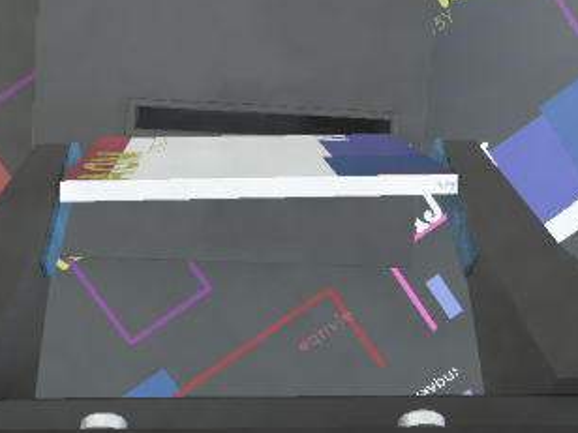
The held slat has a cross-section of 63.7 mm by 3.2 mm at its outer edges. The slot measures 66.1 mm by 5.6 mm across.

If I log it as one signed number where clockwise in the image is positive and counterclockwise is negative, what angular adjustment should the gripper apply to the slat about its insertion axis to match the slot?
3.9°
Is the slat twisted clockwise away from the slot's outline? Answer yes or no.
No
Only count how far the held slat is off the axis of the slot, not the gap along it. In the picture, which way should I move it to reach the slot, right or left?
right
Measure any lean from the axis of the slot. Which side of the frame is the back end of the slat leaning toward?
Left
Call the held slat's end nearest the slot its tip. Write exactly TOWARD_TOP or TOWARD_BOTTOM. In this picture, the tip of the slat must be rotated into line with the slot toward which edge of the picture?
TOWARD_TOP
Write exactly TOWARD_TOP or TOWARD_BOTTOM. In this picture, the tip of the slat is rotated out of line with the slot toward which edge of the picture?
TOWARD_BOTTOM
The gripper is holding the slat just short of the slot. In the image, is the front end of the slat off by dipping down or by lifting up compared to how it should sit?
down
